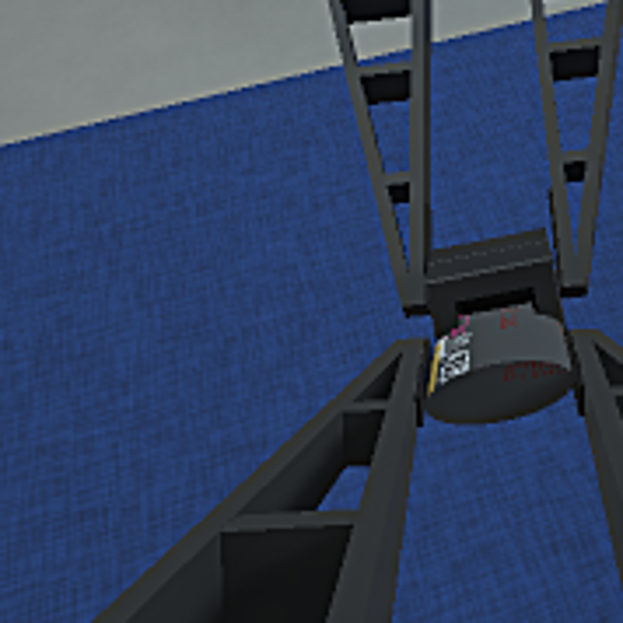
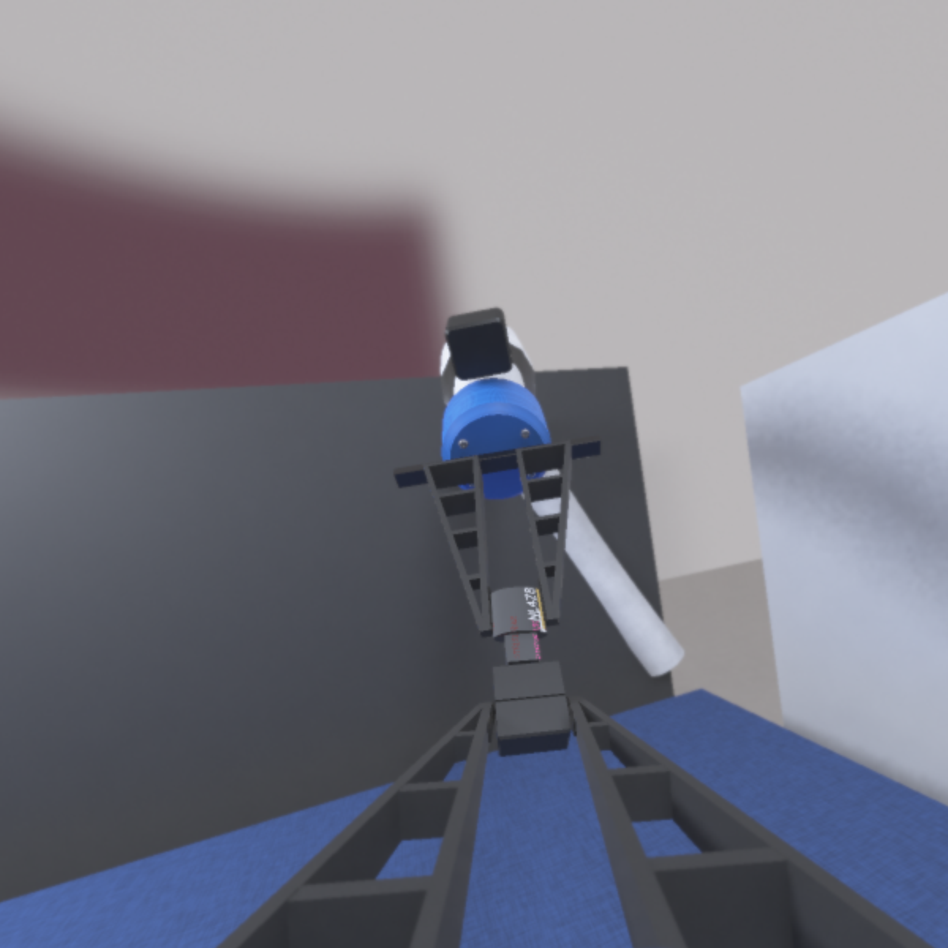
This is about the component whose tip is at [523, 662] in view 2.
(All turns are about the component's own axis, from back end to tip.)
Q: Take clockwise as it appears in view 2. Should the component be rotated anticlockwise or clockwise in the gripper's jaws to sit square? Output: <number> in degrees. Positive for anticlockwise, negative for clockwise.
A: +8
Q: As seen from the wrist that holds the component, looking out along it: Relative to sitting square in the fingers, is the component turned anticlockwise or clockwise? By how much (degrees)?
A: 8° anticlockwise
